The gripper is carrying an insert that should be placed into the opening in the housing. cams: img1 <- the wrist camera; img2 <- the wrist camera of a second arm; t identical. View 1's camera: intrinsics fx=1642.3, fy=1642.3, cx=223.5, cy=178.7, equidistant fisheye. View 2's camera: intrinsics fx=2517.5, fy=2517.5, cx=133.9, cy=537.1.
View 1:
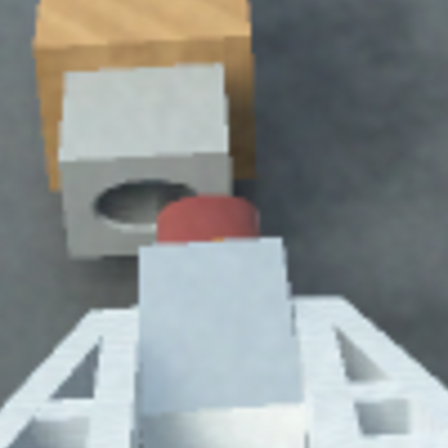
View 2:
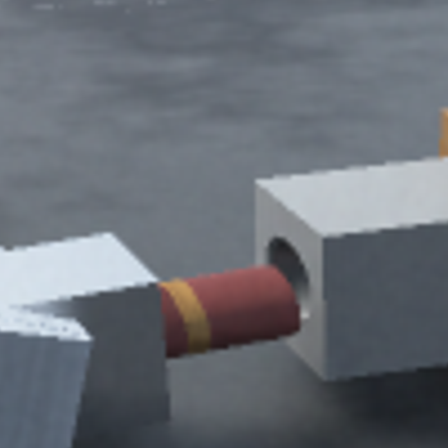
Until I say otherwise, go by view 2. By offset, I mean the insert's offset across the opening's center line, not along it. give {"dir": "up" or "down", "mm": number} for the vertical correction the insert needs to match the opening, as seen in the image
{"dir": "up", "mm": 1.4}
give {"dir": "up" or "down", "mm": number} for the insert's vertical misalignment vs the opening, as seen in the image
{"dir": "down", "mm": 1.4}
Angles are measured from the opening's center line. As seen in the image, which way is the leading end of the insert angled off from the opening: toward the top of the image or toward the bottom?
top
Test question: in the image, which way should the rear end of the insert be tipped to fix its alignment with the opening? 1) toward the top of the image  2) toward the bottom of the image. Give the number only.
1
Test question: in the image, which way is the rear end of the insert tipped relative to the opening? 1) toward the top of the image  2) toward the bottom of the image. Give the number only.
2
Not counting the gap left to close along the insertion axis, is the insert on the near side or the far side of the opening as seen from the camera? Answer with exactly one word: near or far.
near
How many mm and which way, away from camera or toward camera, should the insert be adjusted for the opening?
5.0 mm away from the camera.
